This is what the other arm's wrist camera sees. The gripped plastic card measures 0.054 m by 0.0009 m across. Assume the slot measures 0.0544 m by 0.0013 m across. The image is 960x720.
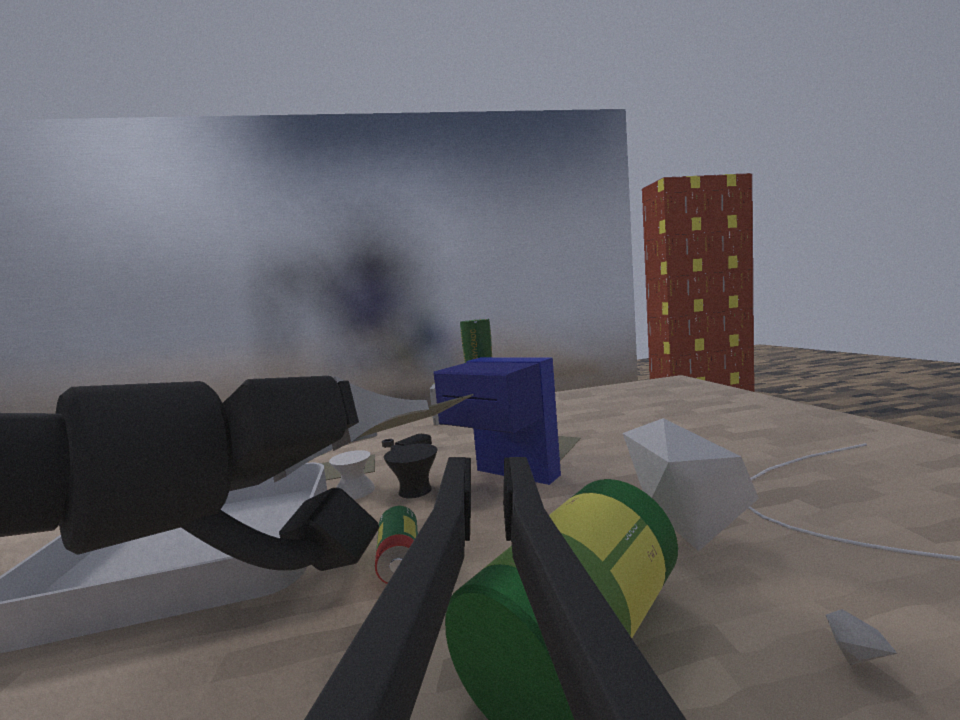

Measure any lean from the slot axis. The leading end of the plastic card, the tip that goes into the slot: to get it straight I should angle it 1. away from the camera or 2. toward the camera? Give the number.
1
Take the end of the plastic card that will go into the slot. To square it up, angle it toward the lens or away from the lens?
Away from the lens
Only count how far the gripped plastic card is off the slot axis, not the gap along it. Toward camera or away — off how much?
5 mm away from the camera.
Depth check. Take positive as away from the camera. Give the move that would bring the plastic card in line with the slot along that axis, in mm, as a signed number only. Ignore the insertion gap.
-5
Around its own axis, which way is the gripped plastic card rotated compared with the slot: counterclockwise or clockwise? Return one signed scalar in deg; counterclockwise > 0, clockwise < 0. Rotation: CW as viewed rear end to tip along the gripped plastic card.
24
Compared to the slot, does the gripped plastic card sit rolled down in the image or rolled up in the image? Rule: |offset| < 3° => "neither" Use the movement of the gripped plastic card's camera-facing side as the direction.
up
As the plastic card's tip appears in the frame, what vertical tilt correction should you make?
Tip tilted up
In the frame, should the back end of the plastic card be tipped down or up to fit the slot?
down
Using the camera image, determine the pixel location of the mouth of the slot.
(468, 398)
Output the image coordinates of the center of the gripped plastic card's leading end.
(453, 405)
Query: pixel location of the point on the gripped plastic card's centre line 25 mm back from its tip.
(427, 412)
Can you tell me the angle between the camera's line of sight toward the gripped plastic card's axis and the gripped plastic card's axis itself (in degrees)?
52
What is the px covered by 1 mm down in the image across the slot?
1.3
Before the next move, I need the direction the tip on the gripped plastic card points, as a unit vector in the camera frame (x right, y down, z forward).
[0.72, -0.14, 0.68]
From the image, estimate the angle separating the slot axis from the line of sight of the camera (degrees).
41
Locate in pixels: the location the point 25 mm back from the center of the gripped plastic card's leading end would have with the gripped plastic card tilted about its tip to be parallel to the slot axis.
(431, 413)
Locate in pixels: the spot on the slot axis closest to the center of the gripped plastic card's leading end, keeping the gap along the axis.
(456, 402)
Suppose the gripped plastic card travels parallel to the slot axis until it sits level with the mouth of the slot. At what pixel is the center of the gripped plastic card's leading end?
(464, 400)
